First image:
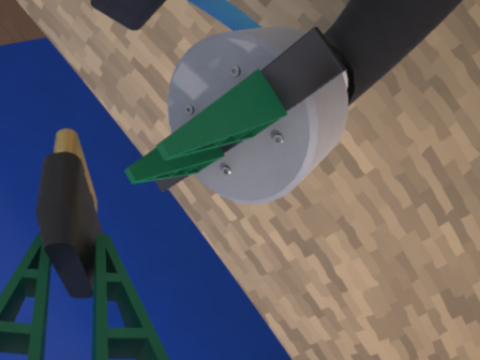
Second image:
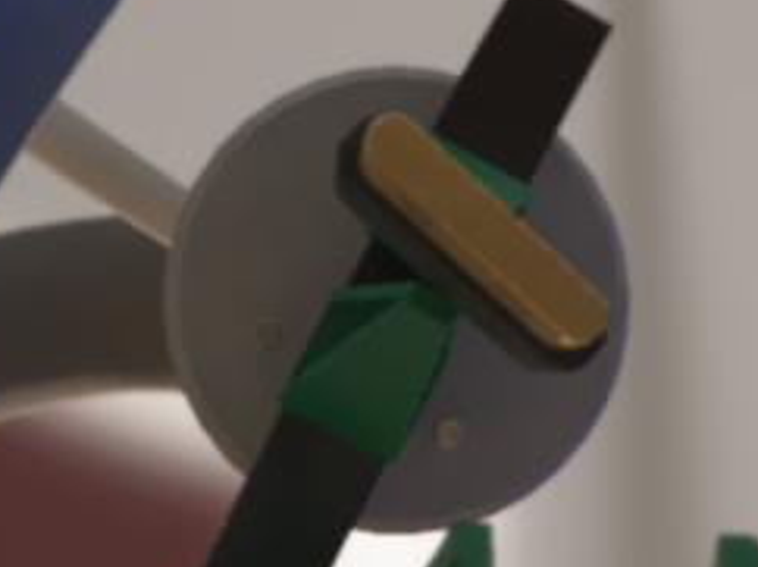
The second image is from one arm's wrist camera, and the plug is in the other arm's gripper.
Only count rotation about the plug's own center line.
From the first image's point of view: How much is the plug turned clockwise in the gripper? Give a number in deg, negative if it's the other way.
-14
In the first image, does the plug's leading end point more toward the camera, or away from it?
Away
